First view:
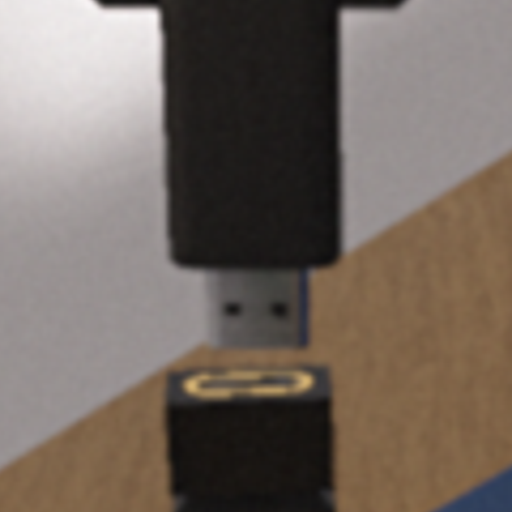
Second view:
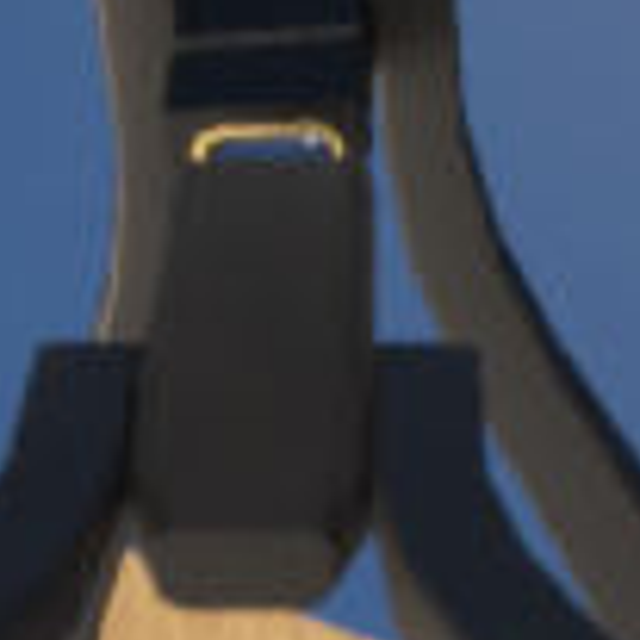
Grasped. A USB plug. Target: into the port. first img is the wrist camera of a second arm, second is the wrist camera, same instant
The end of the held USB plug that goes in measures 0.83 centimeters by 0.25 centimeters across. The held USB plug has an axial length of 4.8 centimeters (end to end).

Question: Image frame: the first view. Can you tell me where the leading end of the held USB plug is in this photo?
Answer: x=258, y=346

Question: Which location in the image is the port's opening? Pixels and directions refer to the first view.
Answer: x=248, y=383

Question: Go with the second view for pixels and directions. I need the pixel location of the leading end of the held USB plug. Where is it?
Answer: x=276, y=155

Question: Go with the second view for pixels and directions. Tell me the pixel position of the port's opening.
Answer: x=266, y=152

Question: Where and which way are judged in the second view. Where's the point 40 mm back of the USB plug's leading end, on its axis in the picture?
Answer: x=250, y=485

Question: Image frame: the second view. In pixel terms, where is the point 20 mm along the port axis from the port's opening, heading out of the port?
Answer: x=252, y=324

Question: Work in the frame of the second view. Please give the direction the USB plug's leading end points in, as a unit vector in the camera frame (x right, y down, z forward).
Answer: [-0.02, -0.51, 0.86]

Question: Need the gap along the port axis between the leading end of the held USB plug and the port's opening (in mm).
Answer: 3 mm

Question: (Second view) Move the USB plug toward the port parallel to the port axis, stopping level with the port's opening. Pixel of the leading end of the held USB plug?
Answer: x=277, y=134

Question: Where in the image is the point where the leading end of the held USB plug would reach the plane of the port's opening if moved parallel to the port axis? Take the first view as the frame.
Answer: x=260, y=377

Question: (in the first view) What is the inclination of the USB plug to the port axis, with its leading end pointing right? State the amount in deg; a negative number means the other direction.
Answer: -1

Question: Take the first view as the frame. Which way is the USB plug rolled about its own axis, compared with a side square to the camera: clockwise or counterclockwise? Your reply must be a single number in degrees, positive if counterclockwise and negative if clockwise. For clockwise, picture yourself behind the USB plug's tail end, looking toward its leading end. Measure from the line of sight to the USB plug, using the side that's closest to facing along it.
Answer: -7

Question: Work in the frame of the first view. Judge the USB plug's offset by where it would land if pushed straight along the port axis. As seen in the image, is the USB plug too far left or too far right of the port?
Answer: Too far right

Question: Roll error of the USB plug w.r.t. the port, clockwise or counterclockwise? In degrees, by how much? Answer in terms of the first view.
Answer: Clockwise, 6°

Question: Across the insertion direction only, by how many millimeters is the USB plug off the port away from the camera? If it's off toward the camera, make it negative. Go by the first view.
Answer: +1 mm

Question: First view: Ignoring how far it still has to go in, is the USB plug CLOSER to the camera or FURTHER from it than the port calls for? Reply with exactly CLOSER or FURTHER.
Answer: FURTHER

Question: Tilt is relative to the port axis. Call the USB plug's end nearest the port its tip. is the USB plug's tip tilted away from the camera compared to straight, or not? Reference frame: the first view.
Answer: no

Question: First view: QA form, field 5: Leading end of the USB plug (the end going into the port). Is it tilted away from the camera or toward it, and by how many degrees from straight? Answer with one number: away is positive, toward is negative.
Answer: -5°
